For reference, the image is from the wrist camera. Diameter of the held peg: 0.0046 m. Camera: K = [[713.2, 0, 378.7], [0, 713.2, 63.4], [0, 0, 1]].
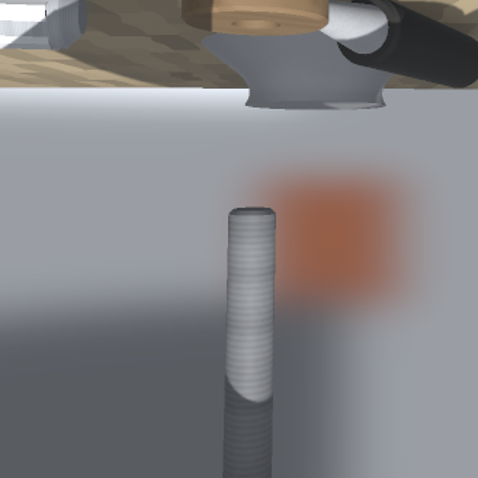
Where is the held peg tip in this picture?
(252, 208)
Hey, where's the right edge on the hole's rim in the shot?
(280, 25)
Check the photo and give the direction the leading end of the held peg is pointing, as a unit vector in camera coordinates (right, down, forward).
[0.00, -0.99, 0.10]
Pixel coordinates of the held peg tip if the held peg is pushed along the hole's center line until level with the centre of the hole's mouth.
(256, 24)
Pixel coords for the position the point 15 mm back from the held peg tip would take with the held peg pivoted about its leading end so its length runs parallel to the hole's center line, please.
(249, 366)
